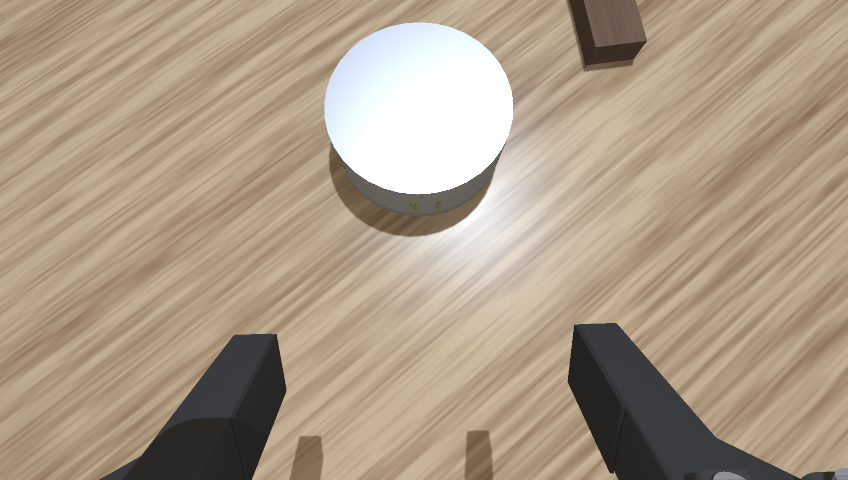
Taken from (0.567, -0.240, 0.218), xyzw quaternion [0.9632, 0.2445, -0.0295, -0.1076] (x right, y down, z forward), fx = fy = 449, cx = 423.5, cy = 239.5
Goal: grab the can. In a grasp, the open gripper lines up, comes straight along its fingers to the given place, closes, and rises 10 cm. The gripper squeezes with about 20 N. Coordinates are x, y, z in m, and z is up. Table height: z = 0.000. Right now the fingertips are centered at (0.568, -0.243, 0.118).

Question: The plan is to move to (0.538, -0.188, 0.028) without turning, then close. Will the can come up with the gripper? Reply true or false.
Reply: false

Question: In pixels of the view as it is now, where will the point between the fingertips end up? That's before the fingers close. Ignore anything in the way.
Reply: (424, 204)

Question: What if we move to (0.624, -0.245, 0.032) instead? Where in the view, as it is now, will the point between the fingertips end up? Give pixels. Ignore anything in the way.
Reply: (551, 425)

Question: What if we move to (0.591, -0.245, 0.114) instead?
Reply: (511, 416)

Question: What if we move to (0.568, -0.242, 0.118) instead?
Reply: (429, 353)

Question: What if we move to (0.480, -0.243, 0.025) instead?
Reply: (248, 251)

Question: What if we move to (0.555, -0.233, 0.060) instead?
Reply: (406, 306)

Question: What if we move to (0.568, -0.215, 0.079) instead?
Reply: (469, 272)

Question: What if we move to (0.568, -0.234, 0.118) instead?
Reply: (445, 322)

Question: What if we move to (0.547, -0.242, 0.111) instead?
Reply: (349, 308)
